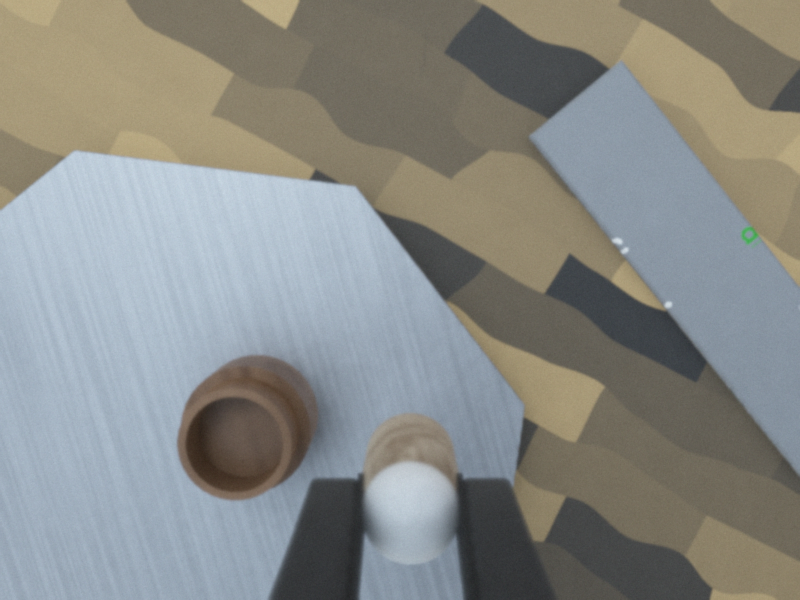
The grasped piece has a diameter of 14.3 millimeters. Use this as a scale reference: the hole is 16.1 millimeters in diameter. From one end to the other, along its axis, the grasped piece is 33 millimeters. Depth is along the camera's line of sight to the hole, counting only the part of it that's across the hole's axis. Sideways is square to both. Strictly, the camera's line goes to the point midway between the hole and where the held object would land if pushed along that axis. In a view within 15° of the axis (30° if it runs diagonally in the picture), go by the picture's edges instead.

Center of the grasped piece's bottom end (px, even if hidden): (410, 455)
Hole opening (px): (234, 444)
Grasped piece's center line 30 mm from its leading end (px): (410, 520)
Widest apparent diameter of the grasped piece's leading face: 82 px
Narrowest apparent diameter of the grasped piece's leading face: 79 px
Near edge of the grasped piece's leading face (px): (424, 417)
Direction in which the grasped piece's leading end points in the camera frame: [0.01, -0.09, 1.00]
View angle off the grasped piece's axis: 16°
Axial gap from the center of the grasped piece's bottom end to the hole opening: 1.6 mm
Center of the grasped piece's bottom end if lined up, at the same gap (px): (232, 447)
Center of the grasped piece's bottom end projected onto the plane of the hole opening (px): (410, 452)
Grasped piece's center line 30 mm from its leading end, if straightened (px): (412, 521)
